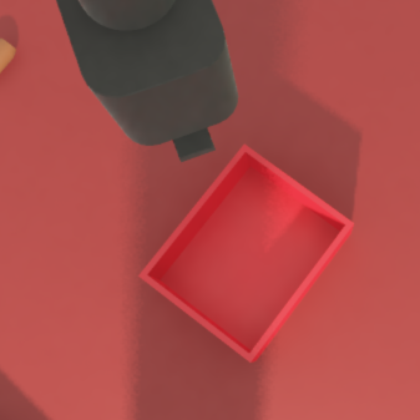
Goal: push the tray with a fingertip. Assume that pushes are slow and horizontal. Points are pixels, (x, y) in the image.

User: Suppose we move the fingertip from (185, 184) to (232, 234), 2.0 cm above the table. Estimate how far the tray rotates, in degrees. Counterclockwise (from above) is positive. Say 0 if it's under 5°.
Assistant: 0
